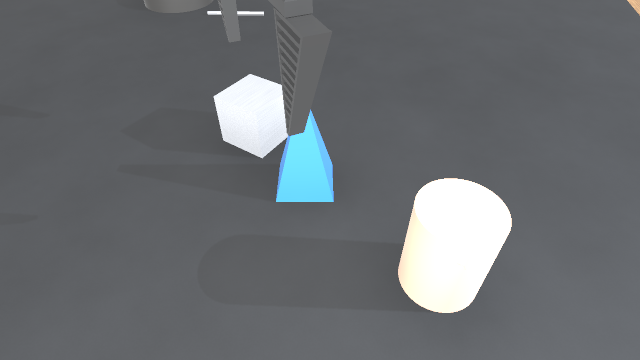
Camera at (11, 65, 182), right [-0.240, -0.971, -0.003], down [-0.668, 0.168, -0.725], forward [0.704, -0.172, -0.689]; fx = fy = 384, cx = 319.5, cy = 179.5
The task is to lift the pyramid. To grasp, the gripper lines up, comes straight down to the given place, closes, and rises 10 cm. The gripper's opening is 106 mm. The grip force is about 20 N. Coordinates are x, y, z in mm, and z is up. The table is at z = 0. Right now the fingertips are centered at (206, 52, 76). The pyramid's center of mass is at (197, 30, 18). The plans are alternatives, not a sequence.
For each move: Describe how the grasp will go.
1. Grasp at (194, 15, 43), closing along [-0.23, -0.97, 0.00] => It's held firmly, and lifts cleanly.
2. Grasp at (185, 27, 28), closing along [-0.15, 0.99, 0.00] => It slips out as the fingers close.
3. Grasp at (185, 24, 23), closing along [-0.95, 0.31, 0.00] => It's held firmly, and lifts cleanly.
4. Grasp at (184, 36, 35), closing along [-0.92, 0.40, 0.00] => It's held firmly, and lifts cleanly.
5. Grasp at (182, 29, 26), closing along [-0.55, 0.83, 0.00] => It slips out as the fingers close.
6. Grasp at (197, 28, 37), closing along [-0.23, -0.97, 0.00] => It's held firmly, and lifts cleanly.
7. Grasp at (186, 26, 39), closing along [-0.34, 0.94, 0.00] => It slips out as the fingers close.
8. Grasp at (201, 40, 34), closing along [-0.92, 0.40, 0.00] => It's held firmly, and lifts cleanly.
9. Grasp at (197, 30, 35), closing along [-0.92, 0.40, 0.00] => It's held firmly, and lifts cleanly.
